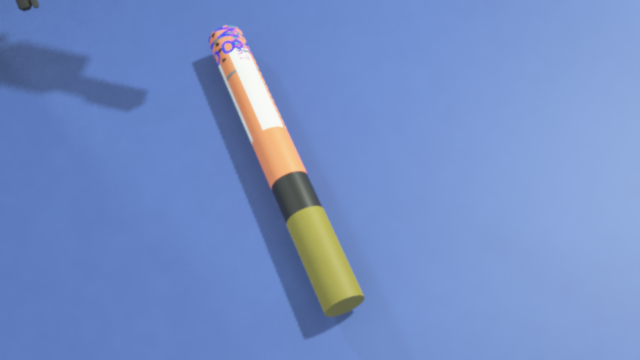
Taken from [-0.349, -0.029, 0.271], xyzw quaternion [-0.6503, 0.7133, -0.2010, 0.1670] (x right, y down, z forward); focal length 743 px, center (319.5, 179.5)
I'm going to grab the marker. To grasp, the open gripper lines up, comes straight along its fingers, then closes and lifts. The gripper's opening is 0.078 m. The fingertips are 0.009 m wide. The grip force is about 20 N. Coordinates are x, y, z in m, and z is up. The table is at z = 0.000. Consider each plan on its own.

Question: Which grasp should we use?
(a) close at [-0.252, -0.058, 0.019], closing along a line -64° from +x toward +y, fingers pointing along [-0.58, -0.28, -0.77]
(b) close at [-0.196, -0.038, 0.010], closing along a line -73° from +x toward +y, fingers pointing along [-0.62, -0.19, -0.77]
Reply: (b)

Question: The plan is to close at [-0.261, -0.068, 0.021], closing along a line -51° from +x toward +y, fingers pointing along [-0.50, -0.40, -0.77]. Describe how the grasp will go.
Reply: The fingers miss it, and close on air.

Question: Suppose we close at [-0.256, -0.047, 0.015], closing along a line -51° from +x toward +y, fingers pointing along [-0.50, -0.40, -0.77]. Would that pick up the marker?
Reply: No.

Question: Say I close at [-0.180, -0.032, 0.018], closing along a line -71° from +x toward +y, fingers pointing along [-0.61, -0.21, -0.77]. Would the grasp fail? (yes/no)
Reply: yes

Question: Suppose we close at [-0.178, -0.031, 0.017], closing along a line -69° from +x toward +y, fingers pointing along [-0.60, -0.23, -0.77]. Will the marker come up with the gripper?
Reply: No.

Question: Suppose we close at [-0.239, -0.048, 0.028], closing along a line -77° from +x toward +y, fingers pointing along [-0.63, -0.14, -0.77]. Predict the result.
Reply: The fingers miss it, and close on air.

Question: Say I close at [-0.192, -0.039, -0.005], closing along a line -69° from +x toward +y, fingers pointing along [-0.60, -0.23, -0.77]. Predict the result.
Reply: A finger hits the table on the way in.

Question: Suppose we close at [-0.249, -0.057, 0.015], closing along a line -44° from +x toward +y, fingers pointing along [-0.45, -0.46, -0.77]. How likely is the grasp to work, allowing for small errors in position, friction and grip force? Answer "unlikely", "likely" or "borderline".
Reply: borderline
